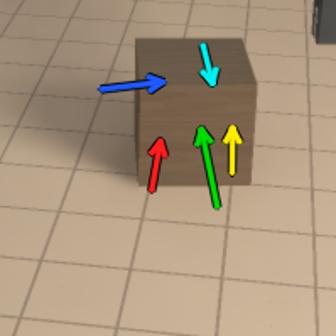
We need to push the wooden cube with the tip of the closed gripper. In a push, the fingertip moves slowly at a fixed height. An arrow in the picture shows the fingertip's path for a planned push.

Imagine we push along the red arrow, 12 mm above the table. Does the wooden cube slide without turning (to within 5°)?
No
